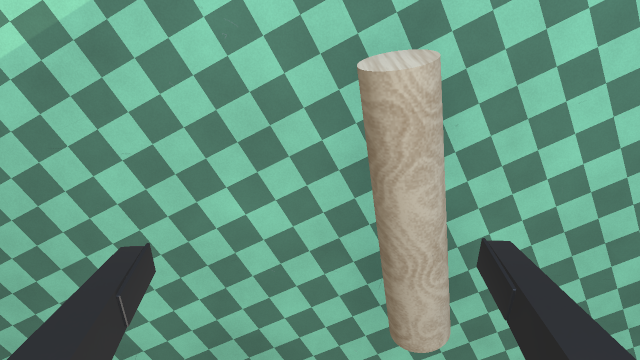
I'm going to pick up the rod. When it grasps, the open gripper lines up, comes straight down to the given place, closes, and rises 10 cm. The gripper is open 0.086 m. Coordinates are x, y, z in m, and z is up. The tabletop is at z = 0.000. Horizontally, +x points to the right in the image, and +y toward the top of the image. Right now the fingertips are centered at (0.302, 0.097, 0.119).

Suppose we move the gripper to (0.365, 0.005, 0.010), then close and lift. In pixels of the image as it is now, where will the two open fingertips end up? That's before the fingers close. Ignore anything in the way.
(350, 268) and (497, 266)

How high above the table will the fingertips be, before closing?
0.010 m

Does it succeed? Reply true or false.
true

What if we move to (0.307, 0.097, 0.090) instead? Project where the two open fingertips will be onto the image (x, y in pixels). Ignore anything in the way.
(197, 202) and (463, 198)

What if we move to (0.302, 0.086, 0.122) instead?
(156, 298) and (475, 293)

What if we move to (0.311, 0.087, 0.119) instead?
(193, 287) and (505, 282)

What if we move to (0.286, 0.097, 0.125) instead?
(82, 273) and (426, 267)
